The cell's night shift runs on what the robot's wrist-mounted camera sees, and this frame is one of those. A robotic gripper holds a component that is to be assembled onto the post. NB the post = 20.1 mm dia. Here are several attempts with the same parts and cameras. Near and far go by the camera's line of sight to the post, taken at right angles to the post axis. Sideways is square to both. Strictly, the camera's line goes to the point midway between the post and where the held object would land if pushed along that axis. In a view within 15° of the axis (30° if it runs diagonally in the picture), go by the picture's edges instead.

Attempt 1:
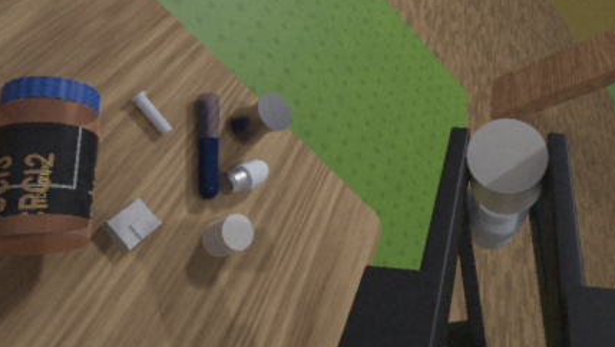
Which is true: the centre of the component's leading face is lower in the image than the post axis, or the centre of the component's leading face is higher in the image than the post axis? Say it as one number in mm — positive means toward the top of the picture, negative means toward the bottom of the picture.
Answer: 0.1
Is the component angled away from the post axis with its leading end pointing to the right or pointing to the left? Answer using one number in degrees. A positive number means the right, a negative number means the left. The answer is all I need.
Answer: 3
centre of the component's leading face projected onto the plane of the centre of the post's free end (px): [501, 192]

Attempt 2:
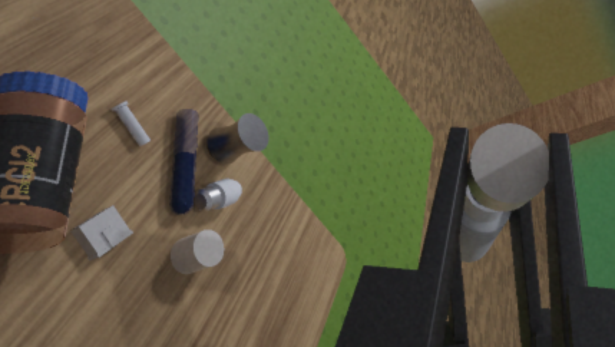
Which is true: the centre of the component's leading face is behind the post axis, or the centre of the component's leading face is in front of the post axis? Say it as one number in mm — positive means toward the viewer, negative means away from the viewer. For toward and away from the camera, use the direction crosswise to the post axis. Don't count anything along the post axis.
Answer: 7.3
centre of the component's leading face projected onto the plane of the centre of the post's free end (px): [487, 206]

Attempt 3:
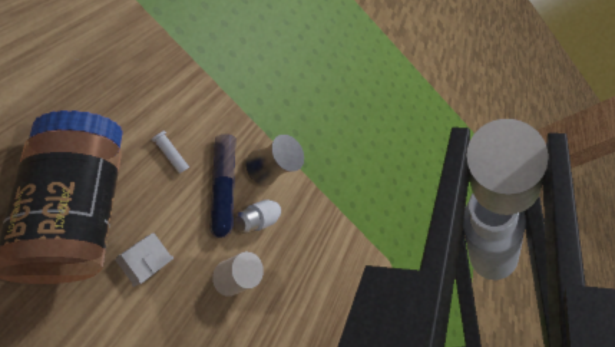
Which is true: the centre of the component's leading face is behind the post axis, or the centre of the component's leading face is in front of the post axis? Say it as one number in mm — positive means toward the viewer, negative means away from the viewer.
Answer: -1.2
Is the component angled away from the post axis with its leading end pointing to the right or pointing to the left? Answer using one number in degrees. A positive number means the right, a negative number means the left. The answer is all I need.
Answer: 0
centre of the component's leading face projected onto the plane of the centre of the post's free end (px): [504, 203]

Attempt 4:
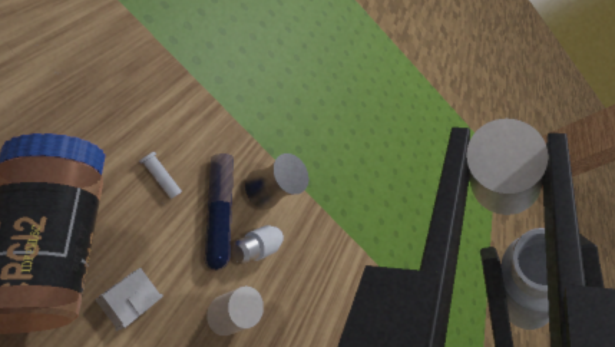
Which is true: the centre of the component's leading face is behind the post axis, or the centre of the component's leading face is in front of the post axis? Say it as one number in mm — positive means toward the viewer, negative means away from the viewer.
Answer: -23.4
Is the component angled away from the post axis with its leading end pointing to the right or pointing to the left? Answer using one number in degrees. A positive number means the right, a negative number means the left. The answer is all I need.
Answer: 0
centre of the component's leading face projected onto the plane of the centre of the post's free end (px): [505, 181]

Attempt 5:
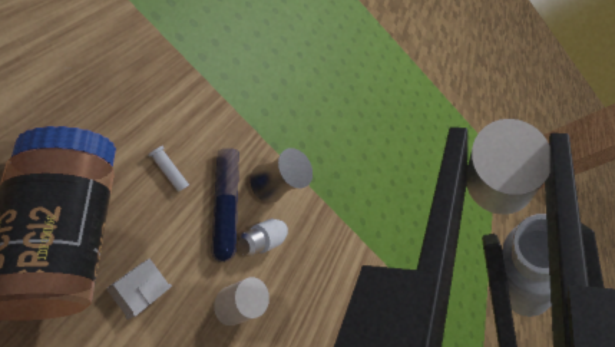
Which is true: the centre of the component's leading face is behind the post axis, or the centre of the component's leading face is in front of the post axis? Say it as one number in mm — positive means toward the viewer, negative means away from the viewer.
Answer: -17.3
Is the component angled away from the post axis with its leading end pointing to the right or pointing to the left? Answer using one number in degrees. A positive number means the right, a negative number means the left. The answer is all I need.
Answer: -8
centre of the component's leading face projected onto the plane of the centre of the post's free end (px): [500, 185]

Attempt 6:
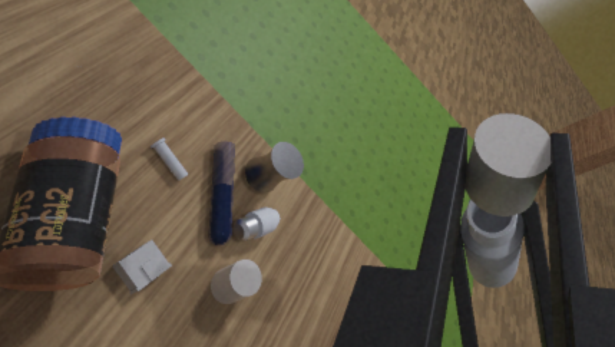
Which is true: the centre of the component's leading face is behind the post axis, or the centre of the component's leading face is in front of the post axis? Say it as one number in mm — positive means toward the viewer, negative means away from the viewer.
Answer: -0.6
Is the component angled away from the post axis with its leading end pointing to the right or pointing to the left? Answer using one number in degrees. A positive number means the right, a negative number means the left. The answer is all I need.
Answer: -11
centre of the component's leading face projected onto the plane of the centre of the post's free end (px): [499, 210]

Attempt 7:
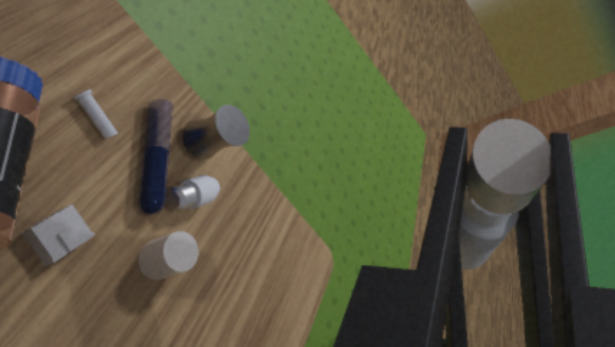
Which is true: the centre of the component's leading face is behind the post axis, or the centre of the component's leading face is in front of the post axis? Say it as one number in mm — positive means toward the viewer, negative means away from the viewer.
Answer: 0.0
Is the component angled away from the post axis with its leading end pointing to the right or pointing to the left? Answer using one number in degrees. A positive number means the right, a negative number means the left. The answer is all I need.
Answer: 0
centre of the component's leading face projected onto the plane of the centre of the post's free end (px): [494, 189]
